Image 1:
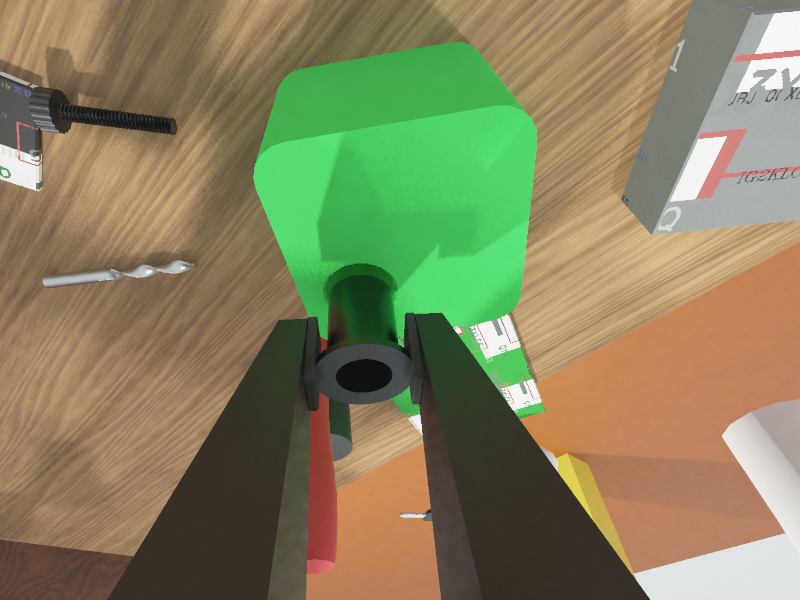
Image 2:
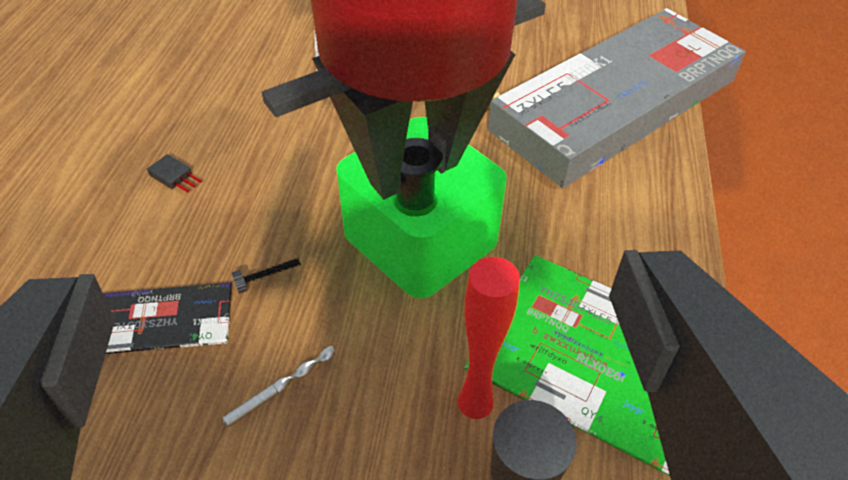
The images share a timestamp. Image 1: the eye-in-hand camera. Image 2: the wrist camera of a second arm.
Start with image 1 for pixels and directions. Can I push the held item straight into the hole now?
Yes. It's lined up and straight, so push it straight in.
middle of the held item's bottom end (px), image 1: [360, 298]
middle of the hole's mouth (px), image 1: [360, 291]
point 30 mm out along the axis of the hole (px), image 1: [364, 376]
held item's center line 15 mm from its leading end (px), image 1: [362, 338]
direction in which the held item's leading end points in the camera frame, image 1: [-0.09, -0.70, 0.71]
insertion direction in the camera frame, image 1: [-0.09, -0.70, 0.71]
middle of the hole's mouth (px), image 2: [415, 200]
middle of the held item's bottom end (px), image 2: [415, 196]
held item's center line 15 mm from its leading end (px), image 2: [415, 174]
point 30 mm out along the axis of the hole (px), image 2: [415, 155]
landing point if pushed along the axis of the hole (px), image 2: [415, 200]
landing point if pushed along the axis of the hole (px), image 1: [360, 292]
